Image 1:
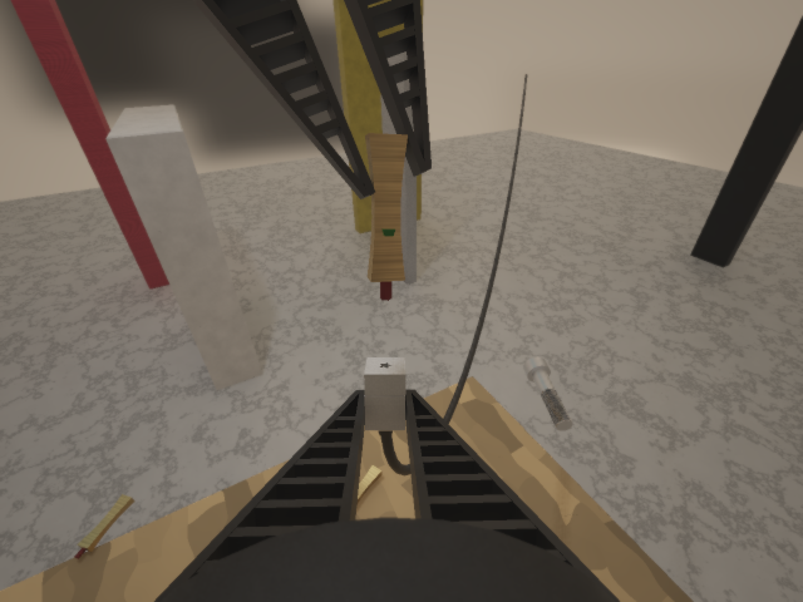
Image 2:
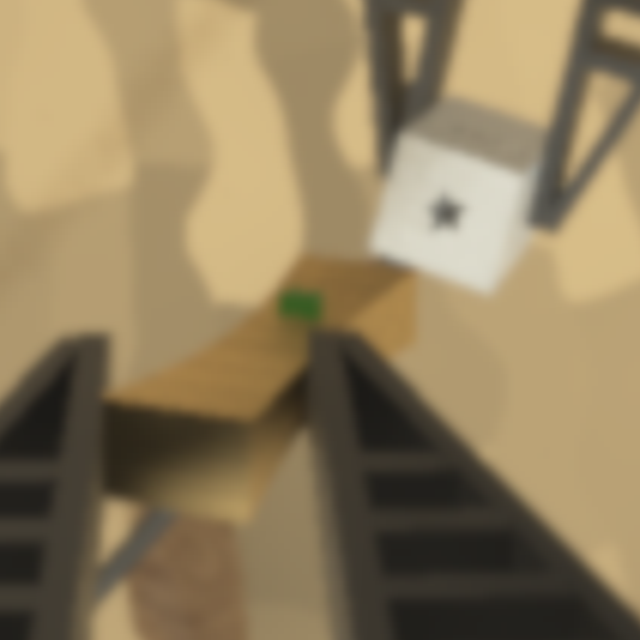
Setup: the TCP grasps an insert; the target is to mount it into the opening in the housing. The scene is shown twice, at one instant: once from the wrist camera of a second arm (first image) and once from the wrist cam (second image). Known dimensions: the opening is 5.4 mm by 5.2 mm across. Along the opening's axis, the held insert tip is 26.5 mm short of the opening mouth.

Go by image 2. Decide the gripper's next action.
Tilt the insert's back end 3° down in the image, pivoting on its tip. Roll it 14° clockwise, as seen from its back end. Then push it straight in.
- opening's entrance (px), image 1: (385, 365)
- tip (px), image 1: (385, 299)
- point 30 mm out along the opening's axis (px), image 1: (385, 290)
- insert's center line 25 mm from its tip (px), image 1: (385, 231)
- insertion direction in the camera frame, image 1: [-0.01, 0.97, 0.26]
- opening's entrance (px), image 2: (445, 213)
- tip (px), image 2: (378, 279)
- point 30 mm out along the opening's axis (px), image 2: (370, 290)
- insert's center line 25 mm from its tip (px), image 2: (302, 346)
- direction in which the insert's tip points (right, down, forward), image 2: [0.33, -0.04, 0.94]
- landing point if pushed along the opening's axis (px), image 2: (443, 213)
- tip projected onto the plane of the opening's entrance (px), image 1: (386, 365)
